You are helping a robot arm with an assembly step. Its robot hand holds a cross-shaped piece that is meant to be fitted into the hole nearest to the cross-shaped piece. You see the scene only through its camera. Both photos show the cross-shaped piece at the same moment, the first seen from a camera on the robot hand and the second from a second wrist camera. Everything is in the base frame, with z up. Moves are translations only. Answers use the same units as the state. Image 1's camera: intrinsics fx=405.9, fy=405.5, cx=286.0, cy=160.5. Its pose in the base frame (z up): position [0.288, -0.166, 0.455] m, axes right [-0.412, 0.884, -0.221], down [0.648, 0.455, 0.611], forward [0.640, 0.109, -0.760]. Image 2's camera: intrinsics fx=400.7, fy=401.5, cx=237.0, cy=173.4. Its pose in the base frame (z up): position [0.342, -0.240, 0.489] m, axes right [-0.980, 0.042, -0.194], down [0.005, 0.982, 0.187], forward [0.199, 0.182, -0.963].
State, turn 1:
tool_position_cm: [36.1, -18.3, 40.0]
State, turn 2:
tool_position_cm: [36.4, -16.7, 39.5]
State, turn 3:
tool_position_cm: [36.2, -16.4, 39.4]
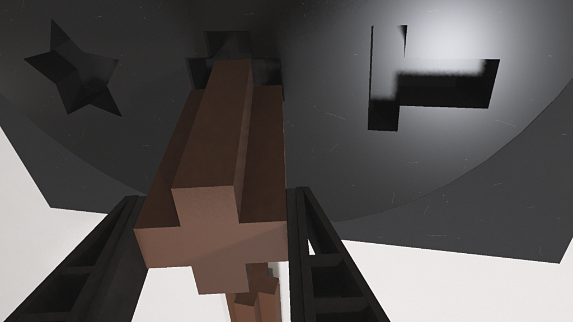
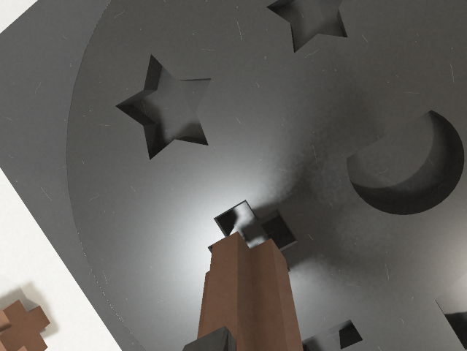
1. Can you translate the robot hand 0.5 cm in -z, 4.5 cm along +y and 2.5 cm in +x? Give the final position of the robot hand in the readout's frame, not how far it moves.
[38.7, -11.9, 38.9]

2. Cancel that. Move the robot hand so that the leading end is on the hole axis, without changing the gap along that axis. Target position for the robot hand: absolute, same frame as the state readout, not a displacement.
[36.1, -16.9, 39.4]
